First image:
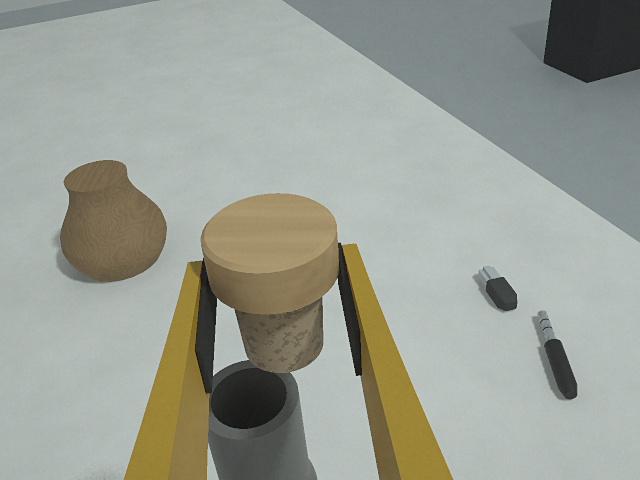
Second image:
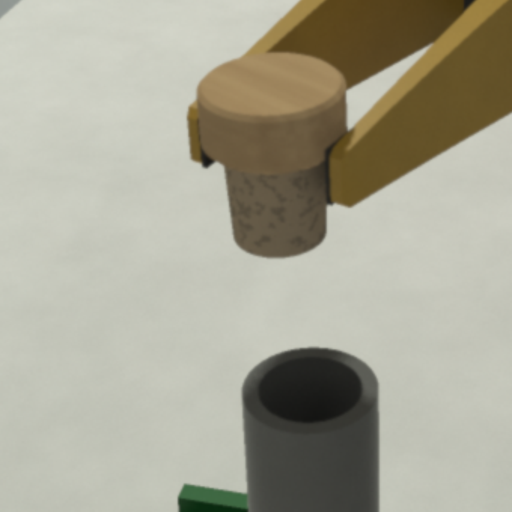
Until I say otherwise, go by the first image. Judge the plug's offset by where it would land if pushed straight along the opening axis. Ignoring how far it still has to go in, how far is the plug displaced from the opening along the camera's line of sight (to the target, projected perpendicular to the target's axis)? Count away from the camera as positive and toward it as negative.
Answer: -11.0 mm
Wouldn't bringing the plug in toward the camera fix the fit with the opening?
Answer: No
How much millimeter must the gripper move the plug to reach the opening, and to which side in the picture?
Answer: 11.7 mm to the left
